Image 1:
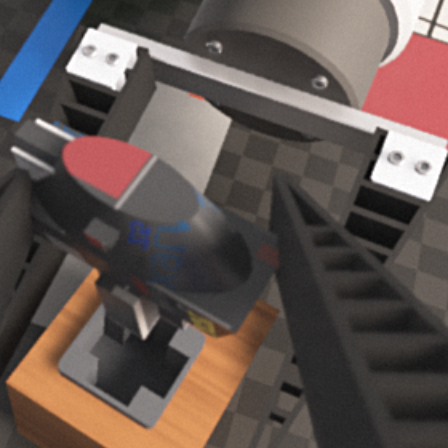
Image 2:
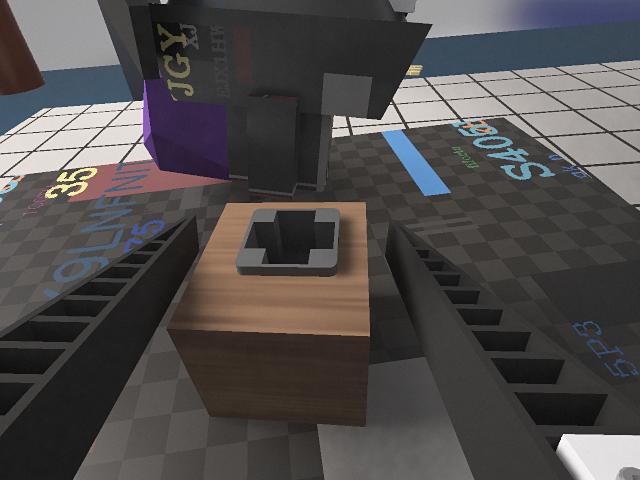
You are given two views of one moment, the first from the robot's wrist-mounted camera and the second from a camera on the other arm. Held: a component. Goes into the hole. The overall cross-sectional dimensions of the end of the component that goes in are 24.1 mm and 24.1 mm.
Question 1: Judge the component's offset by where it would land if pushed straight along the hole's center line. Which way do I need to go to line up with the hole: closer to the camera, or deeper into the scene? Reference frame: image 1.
Closer to the camera.

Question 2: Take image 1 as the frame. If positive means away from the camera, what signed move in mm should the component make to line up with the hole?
-7 mm

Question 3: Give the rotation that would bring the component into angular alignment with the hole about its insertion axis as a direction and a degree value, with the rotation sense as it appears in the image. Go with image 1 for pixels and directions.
anticlockwise 2 deg

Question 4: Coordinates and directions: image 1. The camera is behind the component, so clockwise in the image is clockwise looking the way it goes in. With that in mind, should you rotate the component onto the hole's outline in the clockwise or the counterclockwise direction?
Rotate it in the counterclockwise direction.

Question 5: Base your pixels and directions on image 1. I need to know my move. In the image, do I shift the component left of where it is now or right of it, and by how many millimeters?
Left of it, 2 mm

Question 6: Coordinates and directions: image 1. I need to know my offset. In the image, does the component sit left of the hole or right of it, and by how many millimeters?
Right of it, 2 mm

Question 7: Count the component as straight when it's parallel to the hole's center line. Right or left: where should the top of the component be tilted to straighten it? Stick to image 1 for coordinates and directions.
right

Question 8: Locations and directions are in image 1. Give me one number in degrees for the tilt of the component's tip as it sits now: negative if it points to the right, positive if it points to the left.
-10°

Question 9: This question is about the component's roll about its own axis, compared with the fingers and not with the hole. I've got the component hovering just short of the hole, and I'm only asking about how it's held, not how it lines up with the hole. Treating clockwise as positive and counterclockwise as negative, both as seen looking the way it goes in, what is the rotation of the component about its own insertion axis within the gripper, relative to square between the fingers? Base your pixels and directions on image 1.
32°

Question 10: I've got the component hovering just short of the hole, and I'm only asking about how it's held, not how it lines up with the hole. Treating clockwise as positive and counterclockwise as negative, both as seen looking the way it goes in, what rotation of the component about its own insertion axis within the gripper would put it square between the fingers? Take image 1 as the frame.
-32°

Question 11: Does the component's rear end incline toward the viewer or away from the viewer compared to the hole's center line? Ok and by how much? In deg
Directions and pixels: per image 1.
5° toward

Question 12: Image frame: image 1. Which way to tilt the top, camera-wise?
Away from the camera.

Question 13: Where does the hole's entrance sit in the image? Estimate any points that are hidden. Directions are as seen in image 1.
(133, 351)

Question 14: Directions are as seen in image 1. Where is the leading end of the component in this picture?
(154, 290)

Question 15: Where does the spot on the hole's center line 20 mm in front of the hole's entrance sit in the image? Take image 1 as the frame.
(139, 321)

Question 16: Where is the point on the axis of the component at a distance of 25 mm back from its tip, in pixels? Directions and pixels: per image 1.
(143, 244)

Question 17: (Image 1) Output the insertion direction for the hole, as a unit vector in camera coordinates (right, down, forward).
[-0.12, 0.52, 0.84]

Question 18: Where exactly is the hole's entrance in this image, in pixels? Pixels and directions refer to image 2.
(290, 234)

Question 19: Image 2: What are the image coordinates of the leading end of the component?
(280, 179)

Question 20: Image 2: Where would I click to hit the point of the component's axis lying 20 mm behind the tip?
(282, 99)

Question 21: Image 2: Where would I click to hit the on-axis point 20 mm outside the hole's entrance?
(283, 179)

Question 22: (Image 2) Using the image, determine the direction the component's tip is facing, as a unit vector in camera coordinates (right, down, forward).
[-0.06, 0.85, 0.53]

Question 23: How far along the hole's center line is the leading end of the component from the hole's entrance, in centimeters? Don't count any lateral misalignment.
2.4 cm

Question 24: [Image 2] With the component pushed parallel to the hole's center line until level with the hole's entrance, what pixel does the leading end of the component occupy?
(289, 249)

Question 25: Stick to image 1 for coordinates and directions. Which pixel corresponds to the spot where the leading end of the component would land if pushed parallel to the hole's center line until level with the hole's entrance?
(145, 329)

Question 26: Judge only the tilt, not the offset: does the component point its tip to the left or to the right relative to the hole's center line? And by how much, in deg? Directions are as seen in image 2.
9° left

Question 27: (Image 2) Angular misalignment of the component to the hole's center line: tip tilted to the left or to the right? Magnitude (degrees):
9° left

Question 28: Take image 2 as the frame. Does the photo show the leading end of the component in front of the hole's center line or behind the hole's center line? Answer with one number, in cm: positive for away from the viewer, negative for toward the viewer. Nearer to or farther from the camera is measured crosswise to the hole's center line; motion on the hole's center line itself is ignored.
-0.7

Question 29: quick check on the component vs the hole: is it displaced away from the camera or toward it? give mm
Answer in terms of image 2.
toward the camera, 7 mm
